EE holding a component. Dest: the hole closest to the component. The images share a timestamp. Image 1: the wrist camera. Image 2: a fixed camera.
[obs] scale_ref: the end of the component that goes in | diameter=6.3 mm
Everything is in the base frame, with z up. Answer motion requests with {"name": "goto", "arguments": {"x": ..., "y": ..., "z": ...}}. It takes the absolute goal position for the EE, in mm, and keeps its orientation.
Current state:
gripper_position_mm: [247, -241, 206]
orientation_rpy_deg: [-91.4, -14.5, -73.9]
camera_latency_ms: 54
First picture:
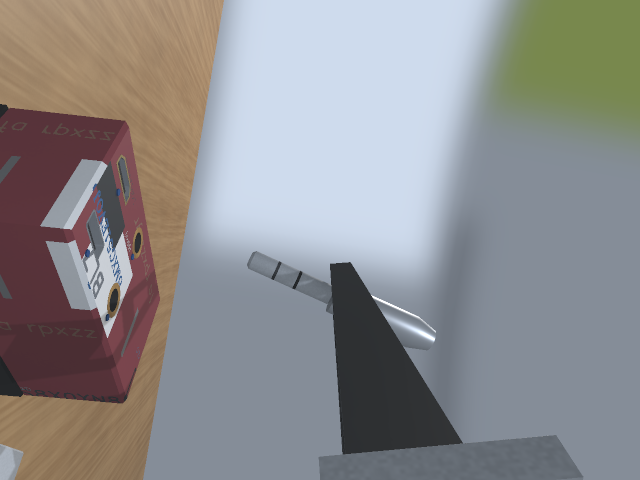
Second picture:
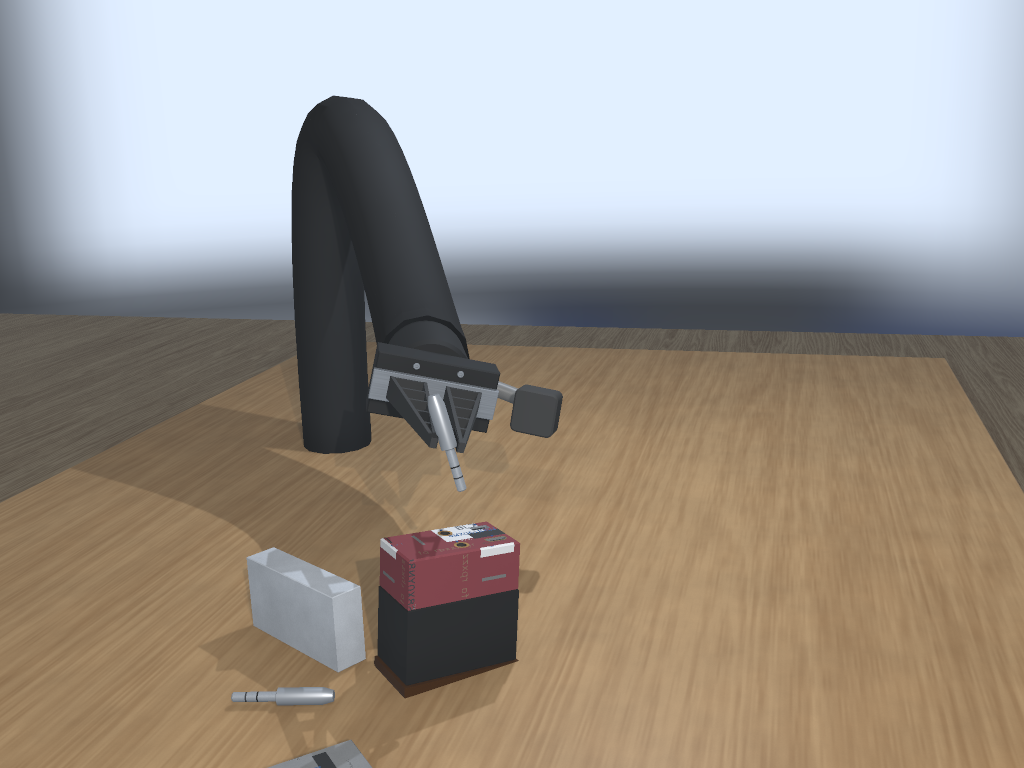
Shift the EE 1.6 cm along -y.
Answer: {"name": "goto", "arguments": {"x": 247, "y": -257, "z": 206}}
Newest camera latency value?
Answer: 54 ms
